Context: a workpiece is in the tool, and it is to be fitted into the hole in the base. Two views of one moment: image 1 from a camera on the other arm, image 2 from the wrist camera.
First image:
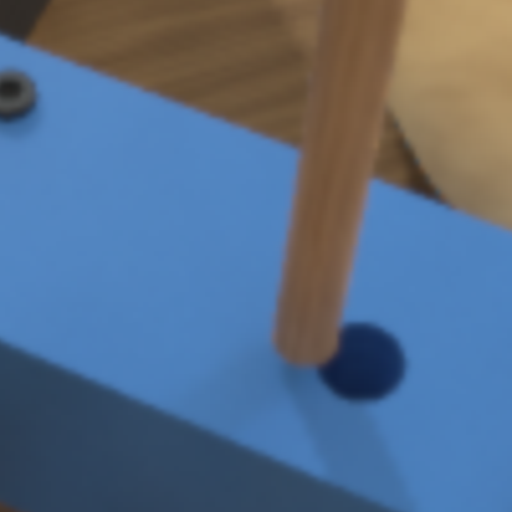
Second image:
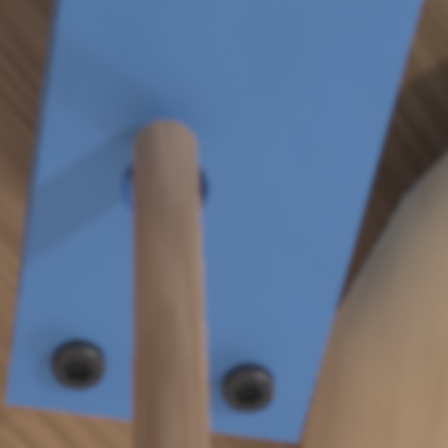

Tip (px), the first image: (304, 339)
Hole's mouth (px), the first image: (360, 362)
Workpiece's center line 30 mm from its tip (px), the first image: (347, 100)
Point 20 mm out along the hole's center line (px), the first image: (383, 215)
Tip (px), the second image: (164, 146)
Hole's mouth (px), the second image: (164, 189)
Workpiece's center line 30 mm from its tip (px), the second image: (170, 406)
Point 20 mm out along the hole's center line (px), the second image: (164, 343)
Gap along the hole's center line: 1.1 mm
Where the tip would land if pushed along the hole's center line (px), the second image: (164, 138)
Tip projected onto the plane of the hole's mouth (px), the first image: (303, 347)

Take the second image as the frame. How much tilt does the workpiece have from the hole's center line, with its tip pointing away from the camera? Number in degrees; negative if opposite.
-2

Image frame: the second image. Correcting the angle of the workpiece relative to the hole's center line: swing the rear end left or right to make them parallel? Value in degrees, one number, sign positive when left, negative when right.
1

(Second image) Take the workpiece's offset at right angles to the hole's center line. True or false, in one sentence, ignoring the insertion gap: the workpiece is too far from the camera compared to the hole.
False, it is not too far from the camera.
